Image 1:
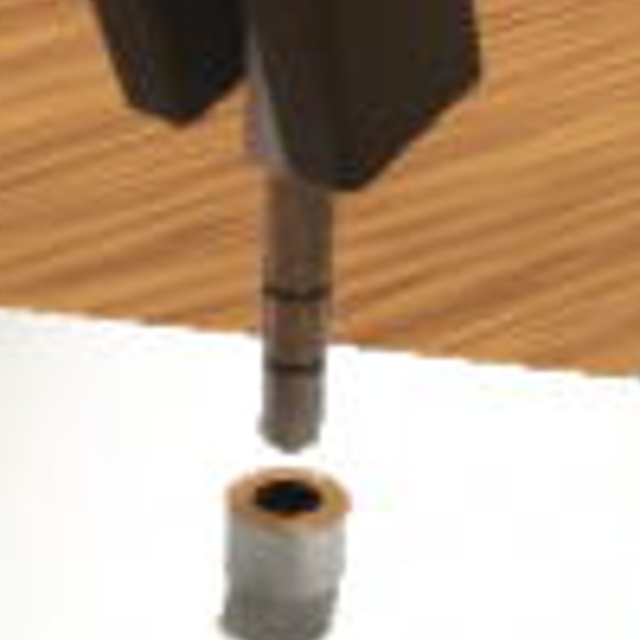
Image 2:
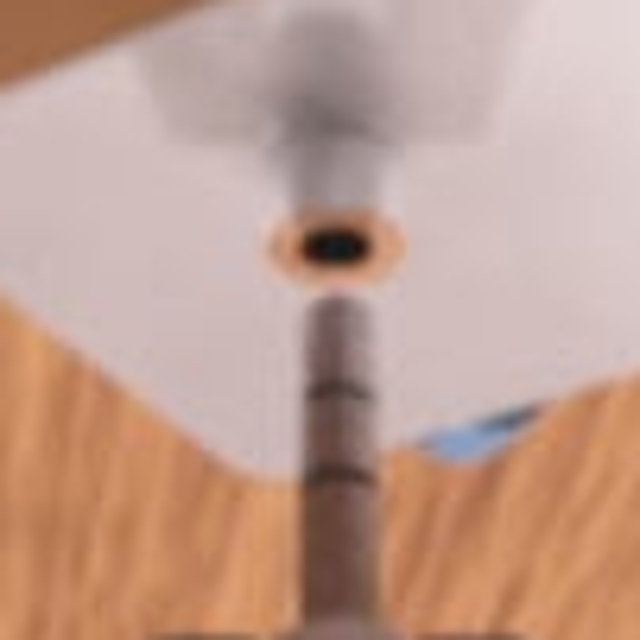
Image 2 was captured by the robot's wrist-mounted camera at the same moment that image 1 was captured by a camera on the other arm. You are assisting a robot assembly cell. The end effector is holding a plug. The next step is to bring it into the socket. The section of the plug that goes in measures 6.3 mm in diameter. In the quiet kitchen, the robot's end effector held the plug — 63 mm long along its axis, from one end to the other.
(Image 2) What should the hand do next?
It's lined up and straight, so slide it straight in.
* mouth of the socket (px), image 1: (287, 498)
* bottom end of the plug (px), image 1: (290, 442)
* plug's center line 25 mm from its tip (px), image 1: (300, 202)
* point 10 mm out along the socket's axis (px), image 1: (291, 407)
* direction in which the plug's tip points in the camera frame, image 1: [-0.02, 0.91, 0.41]
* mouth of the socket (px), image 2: (336, 248)
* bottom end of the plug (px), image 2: (337, 308)
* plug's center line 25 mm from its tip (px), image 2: (339, 586)
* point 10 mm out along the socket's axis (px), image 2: (337, 347)
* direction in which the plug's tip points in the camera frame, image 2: [0.01, -0.72, 0.69]
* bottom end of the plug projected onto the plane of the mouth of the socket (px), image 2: (337, 249)
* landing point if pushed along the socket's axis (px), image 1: (288, 497)

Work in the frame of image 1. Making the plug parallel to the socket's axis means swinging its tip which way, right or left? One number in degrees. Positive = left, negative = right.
0
